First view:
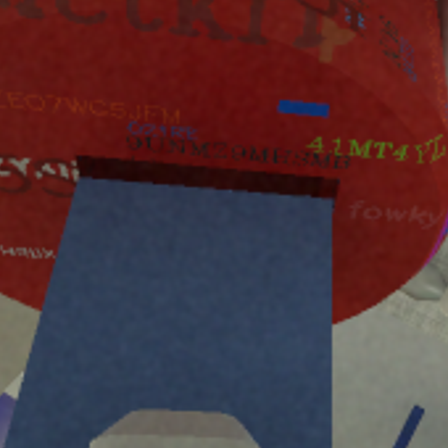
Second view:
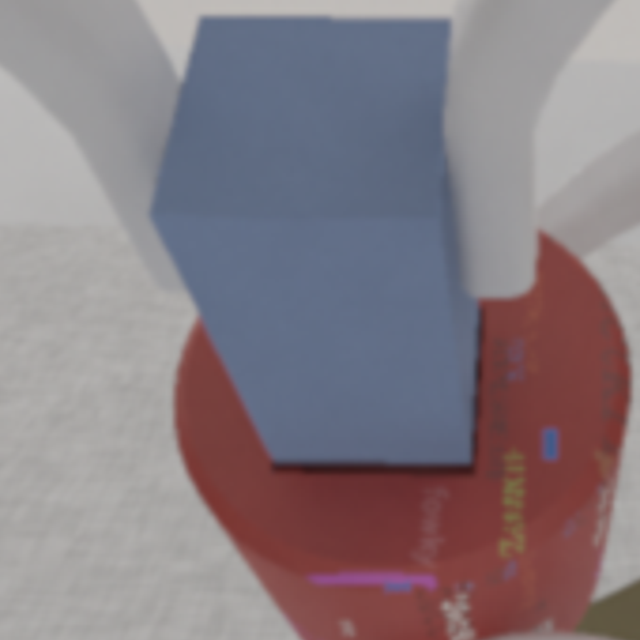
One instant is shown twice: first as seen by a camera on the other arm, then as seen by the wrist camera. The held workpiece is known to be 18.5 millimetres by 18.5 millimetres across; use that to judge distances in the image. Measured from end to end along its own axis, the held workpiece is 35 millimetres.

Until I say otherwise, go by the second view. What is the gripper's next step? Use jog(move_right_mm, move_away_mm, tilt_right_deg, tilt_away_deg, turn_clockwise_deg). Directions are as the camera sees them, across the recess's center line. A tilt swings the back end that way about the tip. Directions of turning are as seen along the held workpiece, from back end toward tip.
jog(0.0, 0.0, 0, 0, 0)

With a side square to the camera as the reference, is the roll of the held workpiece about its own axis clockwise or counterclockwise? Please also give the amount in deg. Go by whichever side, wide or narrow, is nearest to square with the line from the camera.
17° clockwise

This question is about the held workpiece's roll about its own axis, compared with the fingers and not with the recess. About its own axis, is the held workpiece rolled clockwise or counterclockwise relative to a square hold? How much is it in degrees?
0°
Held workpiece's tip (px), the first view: (209, 255)
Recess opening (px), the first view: (211, 240)
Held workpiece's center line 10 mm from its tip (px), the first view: (195, 365)
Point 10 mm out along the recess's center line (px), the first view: (198, 346)
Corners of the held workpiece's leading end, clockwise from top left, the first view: (78, 176), (332, 198), (306, 315), (109, 302)
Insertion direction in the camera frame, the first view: [-0.02, -0.81, 0.59]
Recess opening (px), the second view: (382, 385)
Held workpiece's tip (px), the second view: (380, 377)
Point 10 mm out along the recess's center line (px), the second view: (367, 329)
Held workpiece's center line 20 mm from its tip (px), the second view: (347, 250)
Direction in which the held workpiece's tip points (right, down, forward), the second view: [0.00, 0.47, 0.88]
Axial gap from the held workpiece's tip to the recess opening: 2 mm
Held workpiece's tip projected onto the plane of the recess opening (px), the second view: (382, 385)
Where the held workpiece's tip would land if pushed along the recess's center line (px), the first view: (211, 240)

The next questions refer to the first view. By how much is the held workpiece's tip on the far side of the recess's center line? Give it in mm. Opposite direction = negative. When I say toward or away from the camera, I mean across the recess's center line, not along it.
0

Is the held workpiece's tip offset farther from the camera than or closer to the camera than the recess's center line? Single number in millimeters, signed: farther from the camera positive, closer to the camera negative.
0
